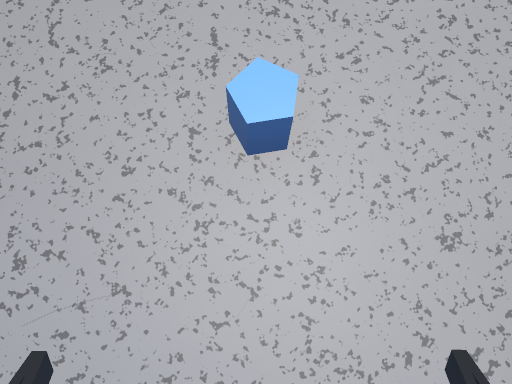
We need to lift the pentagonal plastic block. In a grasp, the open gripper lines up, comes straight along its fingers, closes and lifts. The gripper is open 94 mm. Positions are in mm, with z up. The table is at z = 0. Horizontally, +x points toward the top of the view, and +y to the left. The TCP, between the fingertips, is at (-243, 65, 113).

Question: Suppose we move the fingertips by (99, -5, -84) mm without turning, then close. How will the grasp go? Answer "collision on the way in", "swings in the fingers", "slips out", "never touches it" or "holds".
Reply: holds

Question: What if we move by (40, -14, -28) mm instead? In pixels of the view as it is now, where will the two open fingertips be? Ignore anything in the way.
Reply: (144, 221) and (440, 221)

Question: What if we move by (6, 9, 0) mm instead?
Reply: (16, 334) and (409, 334)

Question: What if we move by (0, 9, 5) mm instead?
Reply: (1, 362) and (418, 361)
